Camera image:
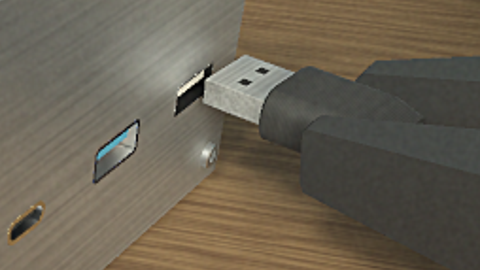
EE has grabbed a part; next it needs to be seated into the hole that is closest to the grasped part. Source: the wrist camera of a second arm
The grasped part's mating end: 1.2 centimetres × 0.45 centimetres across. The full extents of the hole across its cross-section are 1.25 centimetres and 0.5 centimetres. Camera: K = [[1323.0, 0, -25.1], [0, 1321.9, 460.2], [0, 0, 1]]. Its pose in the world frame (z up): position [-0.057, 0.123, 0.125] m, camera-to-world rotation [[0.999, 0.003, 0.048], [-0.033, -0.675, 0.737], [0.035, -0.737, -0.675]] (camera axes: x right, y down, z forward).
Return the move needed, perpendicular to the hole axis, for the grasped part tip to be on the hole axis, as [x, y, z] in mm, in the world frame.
[-3.7, -5.0, -0.4]
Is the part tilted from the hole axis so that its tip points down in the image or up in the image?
up
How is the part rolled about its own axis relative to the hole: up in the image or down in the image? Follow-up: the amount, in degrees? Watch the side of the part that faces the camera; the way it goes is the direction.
2° down
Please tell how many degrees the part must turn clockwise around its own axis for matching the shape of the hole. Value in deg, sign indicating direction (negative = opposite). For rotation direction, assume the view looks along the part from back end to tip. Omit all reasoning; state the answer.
2
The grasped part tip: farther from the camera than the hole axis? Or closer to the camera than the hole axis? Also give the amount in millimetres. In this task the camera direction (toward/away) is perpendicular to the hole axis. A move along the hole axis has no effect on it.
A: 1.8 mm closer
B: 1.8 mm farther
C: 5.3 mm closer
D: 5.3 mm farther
D
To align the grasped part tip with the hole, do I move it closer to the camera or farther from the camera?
closer
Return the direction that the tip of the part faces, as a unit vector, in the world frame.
[-0.73, 0.69, -0.01]
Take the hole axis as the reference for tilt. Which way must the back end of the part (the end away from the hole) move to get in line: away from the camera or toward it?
Away from the camera
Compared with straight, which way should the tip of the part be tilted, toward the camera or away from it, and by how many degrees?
Toward the camera, 7°
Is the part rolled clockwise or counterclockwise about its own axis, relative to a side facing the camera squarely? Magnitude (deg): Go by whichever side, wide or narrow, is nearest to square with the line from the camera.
30° counterclockwise
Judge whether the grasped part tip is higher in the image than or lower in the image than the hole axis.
higher
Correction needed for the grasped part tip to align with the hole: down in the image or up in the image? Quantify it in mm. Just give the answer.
3.2 mm down
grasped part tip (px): (223, 78)
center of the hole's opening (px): (193, 90)
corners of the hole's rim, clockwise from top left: (178, 89), (213, 62), (208, 90), (174, 117)
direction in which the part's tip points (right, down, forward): [-0.75, -0.46, 0.48]
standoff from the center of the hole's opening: 2.3 mm
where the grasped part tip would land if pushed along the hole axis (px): (211, 74)
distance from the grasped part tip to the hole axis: 6.2 mm
